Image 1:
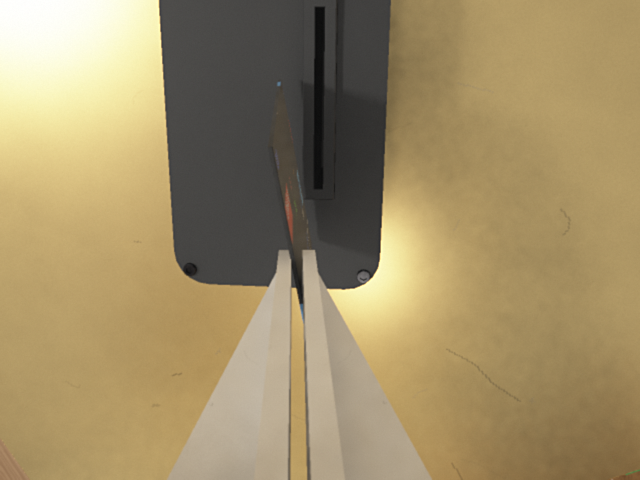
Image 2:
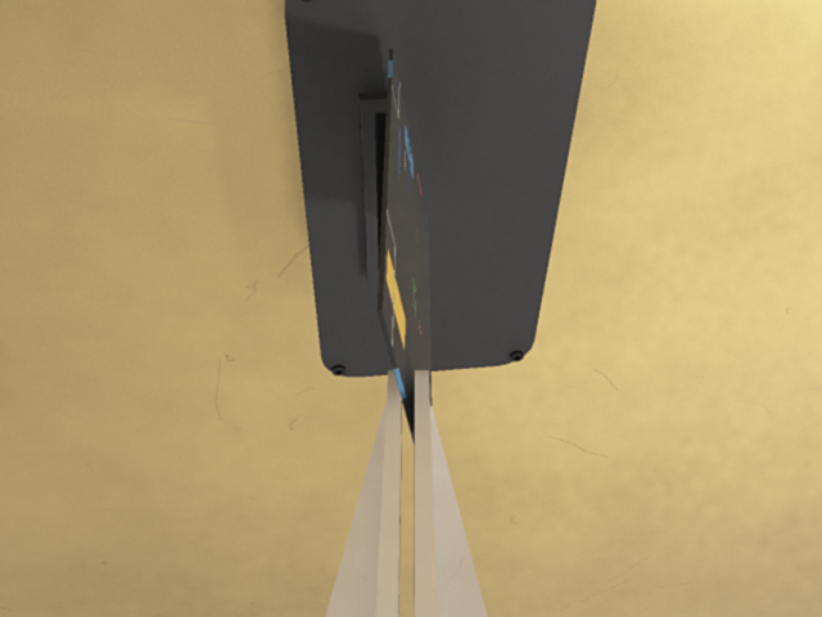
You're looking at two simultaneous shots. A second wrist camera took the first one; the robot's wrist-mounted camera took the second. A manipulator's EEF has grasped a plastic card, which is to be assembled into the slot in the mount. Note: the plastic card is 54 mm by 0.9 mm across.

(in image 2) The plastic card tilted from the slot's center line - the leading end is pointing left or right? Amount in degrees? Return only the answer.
6° right
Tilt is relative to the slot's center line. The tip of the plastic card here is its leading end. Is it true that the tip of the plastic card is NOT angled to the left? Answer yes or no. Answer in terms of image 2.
yes
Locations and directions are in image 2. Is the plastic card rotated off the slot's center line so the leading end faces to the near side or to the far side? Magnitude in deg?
4° to the far side
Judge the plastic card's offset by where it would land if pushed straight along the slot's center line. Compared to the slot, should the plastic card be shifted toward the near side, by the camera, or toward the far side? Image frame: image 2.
Toward the far side, 18.4 mm.
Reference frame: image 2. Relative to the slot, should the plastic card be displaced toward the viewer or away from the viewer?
Away from the viewer
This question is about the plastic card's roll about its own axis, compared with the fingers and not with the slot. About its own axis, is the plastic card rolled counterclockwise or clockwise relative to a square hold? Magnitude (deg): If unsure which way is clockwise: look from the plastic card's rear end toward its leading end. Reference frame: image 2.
10° counterclockwise
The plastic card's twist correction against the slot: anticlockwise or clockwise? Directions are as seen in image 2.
The twist correction is clockwise.
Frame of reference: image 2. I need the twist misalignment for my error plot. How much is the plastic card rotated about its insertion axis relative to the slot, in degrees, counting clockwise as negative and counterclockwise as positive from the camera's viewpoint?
10°
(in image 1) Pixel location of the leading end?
(295, 164)
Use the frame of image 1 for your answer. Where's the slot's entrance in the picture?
(319, 101)
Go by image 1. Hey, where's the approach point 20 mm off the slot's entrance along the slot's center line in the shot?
(313, 109)
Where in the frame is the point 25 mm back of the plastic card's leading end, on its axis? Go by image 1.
(295, 187)
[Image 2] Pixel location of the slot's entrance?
(382, 200)
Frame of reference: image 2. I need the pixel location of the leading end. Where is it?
(410, 147)
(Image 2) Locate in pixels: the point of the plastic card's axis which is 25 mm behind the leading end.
(410, 208)
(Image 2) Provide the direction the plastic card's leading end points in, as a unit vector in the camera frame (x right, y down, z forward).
[0.01, -0.70, 0.72]
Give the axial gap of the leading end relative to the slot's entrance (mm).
2.9
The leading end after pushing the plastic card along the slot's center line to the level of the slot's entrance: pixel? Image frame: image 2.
(409, 140)
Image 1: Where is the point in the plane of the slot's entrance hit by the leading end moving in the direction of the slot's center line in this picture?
(296, 162)
